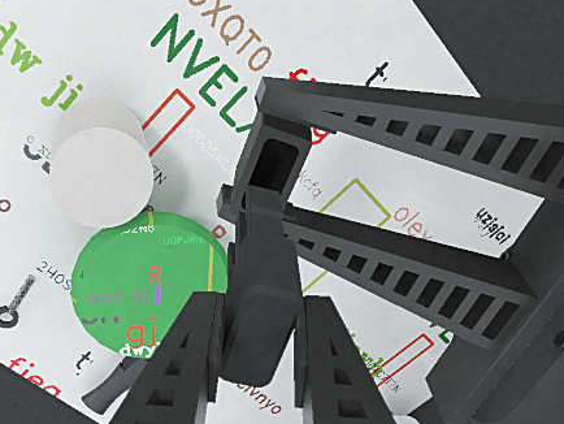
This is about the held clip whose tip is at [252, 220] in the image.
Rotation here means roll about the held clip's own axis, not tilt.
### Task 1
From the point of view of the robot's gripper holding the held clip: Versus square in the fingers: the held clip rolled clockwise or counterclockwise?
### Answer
clockwise
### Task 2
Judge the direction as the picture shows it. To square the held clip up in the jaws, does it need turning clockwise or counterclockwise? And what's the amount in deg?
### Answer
counterclockwise, 15°
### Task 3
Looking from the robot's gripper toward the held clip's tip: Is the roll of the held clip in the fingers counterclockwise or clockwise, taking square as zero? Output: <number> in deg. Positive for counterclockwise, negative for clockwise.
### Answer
-15
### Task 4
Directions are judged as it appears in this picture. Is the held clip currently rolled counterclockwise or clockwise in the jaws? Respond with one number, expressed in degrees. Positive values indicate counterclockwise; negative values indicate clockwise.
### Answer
-15
